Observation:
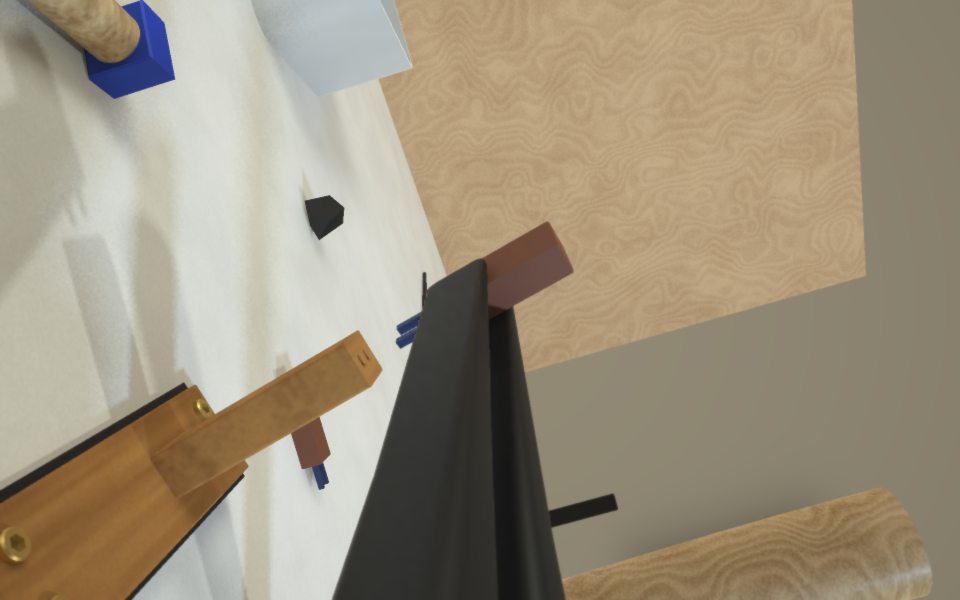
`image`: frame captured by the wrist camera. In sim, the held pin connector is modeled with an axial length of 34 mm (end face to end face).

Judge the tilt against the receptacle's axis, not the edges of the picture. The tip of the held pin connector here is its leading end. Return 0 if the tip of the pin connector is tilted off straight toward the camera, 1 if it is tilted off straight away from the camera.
1
